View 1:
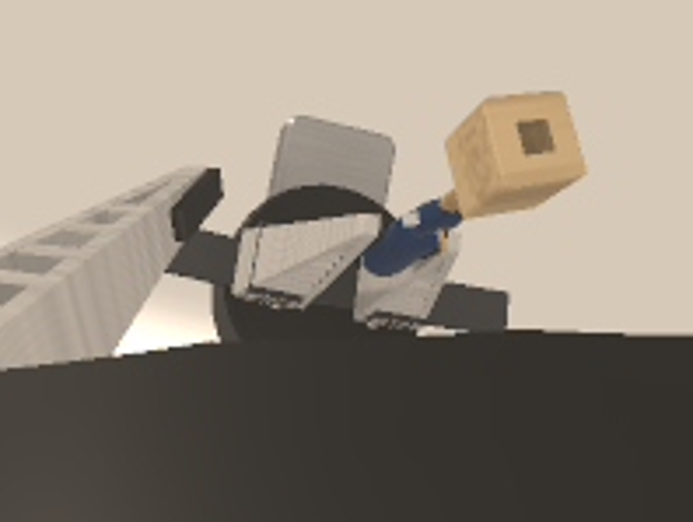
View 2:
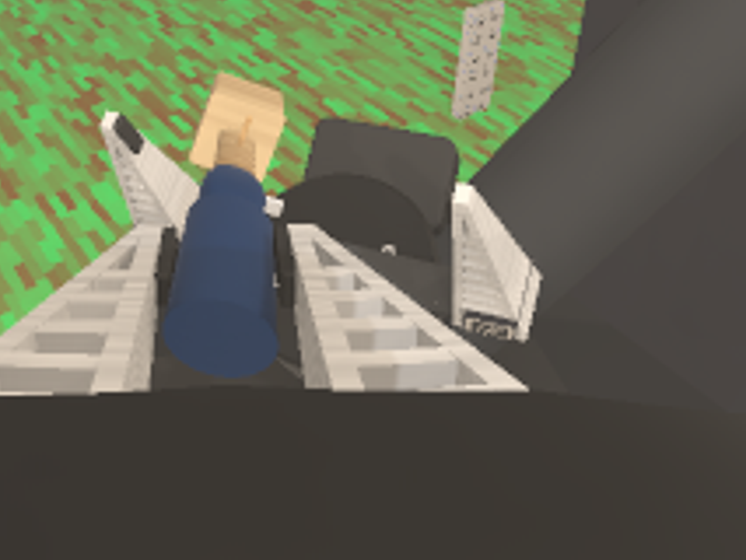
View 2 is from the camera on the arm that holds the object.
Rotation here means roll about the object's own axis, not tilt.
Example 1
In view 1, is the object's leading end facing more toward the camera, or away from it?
Toward
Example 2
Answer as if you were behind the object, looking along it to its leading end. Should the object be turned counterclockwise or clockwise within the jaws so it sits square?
Counterclockwise
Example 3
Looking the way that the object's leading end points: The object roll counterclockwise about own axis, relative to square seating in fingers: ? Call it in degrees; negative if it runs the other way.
-19.8
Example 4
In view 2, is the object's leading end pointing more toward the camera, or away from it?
Away
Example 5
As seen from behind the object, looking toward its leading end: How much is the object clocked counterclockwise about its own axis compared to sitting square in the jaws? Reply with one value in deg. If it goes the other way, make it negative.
-19.8
